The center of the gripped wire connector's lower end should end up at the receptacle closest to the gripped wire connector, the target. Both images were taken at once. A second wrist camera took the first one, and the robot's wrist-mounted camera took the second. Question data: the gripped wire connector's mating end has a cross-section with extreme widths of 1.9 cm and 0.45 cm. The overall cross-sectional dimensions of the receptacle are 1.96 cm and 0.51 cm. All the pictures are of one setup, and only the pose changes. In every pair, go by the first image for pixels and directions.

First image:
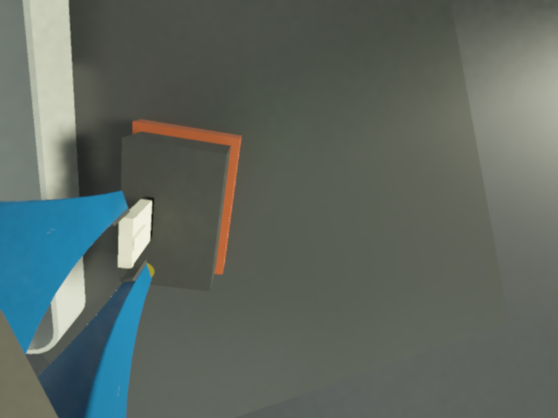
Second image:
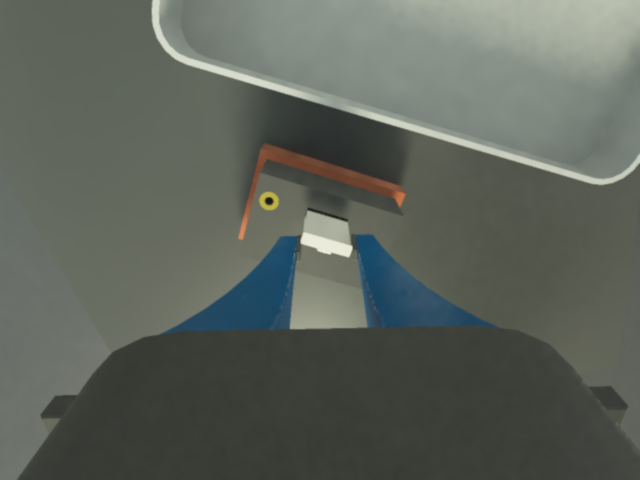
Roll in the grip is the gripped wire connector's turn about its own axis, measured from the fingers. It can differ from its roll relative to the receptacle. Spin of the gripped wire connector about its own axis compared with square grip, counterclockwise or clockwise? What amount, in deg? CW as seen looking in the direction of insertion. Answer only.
Clockwise, 19°
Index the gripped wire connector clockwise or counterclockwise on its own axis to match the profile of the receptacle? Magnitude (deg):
0°
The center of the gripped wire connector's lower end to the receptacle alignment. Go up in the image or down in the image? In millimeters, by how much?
Up, 0.2 mm
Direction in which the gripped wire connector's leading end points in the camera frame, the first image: [-0.07, -0.33, 0.94]
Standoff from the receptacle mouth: 2.9 mm

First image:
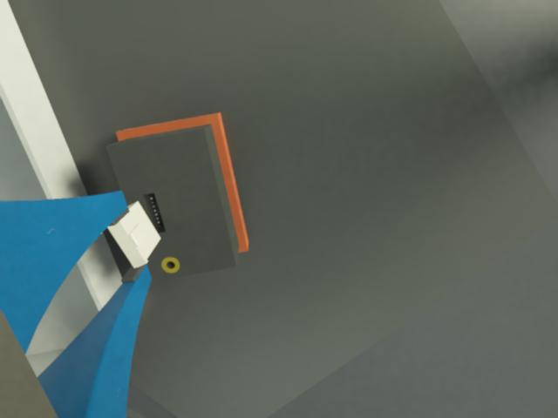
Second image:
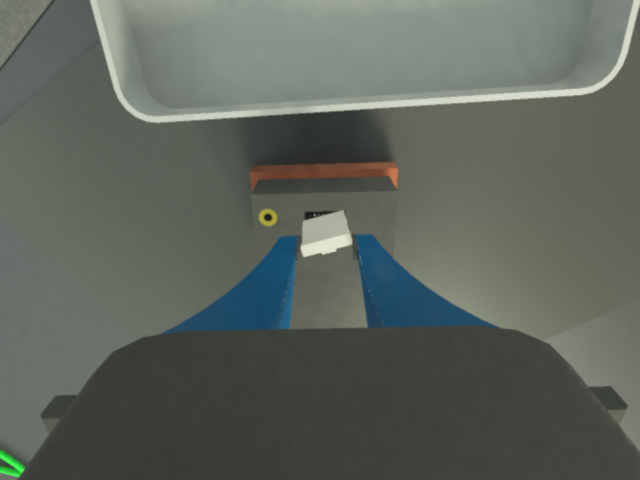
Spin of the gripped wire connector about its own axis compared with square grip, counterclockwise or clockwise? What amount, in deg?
Counterclockwise, 14°
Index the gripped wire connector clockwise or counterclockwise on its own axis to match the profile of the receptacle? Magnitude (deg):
Clockwise, 14°
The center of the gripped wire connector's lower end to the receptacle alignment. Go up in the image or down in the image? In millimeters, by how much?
Up, 0.7 mm
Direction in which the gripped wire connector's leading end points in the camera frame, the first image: [-0.08, -0.29, 0.95]
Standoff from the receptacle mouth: 8.8 mm
